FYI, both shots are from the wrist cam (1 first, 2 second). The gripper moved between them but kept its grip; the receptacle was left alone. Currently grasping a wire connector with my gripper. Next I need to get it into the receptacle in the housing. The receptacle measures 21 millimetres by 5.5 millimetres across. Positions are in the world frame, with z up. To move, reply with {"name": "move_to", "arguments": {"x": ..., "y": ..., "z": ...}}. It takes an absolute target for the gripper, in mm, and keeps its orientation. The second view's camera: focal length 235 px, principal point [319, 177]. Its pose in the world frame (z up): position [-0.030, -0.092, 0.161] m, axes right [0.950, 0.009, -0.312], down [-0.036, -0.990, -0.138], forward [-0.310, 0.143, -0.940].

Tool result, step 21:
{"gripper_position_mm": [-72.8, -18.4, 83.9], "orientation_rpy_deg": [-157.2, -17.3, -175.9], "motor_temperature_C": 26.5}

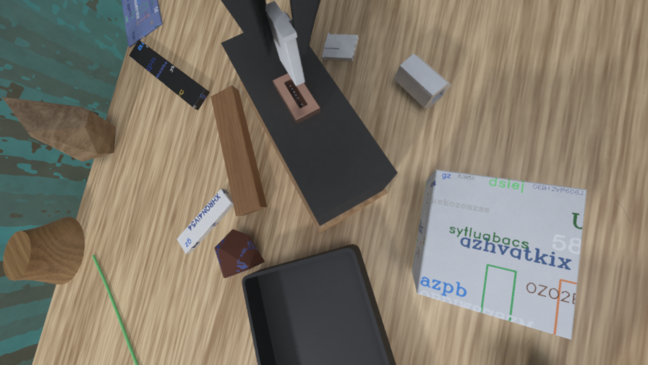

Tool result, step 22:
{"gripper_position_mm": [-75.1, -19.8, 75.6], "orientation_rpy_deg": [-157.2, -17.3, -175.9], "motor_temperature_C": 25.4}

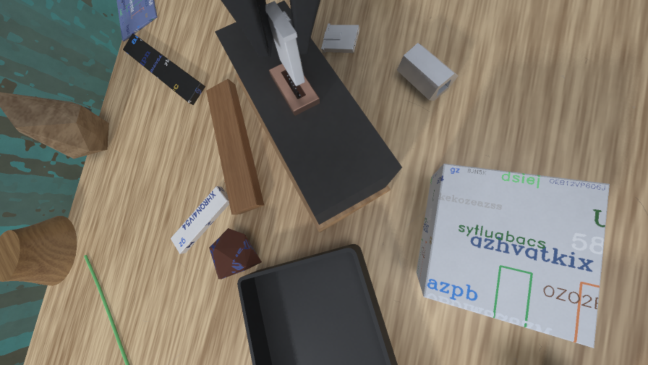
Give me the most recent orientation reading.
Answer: [-157.2, -17.3, -175.9]
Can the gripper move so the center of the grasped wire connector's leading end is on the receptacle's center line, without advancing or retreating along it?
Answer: {"name": "move_to", "arguments": {"x": -76.8, "y": -17.3, "z": 75.6}}
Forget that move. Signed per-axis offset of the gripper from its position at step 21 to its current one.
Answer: [-2.3, -1.4, -8.3]
